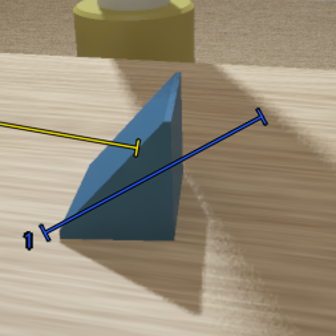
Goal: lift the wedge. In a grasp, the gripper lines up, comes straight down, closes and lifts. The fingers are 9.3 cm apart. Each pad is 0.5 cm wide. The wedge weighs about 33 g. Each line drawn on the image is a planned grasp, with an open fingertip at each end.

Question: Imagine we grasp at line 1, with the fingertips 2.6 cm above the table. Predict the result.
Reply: It slips out as the fingers close.
